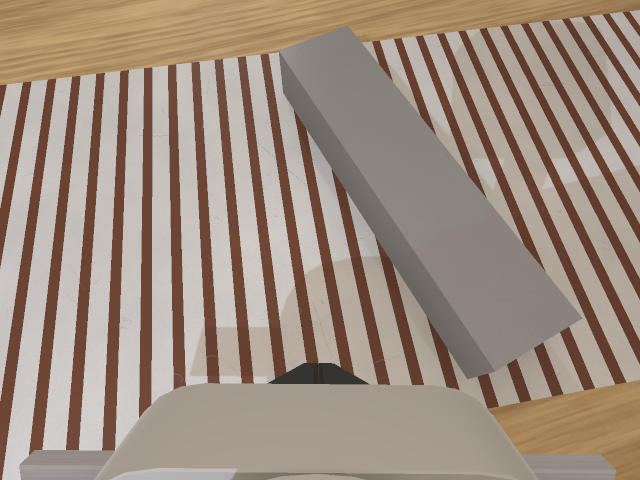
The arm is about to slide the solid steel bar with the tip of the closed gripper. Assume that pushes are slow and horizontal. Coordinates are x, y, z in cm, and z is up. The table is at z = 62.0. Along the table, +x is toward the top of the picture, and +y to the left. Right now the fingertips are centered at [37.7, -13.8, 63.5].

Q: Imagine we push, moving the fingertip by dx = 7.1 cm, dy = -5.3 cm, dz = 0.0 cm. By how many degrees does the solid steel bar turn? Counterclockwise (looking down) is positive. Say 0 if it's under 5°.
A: 23
